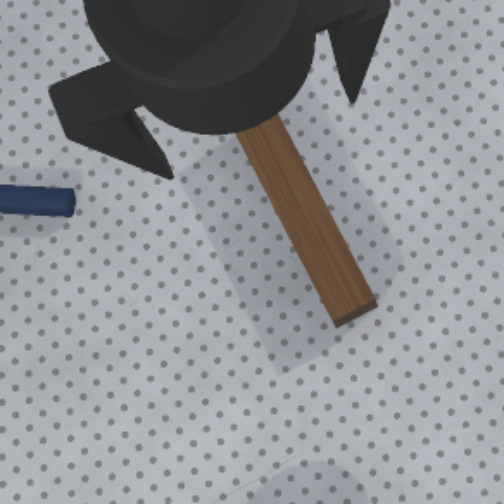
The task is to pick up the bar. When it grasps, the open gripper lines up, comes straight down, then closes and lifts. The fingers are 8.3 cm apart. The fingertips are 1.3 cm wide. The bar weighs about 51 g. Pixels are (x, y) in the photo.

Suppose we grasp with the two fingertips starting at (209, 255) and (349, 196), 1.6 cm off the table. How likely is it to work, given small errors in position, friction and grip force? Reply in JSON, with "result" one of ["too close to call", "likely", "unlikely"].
{"result": "likely"}
